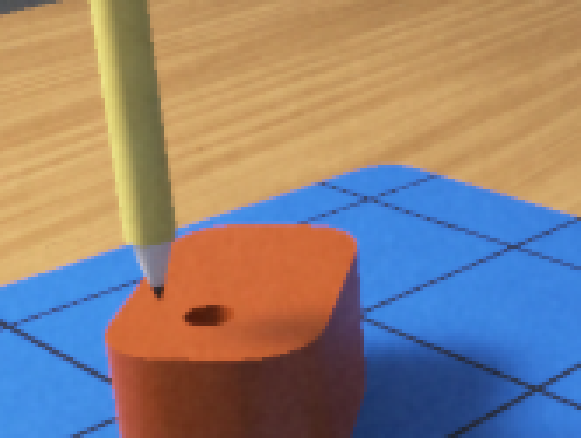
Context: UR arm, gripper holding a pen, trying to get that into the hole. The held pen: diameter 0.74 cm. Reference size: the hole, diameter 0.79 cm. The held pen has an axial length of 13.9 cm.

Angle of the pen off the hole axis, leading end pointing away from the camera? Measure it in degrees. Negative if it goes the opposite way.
0

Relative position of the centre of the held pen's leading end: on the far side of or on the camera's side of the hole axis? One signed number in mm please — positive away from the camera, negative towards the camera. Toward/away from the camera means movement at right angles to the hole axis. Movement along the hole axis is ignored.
-6.2

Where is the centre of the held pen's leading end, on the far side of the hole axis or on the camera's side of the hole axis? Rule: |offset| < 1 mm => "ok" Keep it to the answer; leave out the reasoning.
Camera's side

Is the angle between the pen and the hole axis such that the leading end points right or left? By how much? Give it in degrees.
0°

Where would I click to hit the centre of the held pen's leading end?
(159, 299)

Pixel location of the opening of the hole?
(209, 315)

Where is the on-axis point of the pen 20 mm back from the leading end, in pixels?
(142, 171)

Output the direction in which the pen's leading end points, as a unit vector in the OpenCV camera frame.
[0.00, 0.91, 0.42]

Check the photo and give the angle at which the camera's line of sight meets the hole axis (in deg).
66

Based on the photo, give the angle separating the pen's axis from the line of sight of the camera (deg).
67

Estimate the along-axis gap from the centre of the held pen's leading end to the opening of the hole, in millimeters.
6.4

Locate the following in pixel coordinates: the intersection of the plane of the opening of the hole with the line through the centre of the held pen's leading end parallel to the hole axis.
(165, 338)
